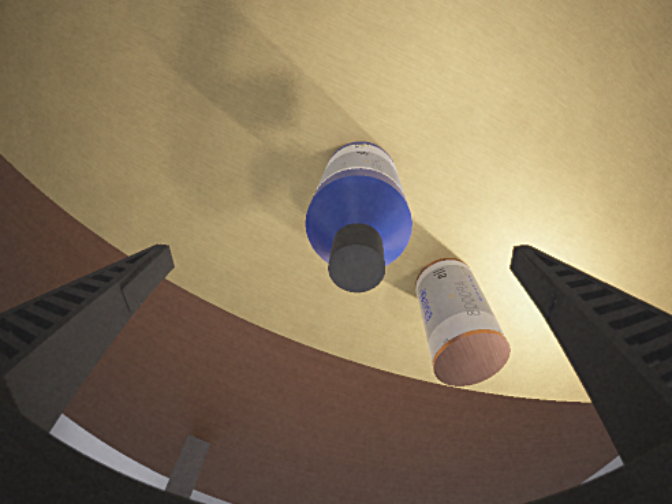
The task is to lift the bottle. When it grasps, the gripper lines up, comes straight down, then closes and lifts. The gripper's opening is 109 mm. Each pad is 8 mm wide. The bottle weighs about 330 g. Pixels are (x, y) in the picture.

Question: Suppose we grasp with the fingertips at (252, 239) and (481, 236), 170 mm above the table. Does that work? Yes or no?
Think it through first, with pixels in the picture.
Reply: Way in: clear.
Between the pads: nothing. They close 2 mm short of it.
Answer: No
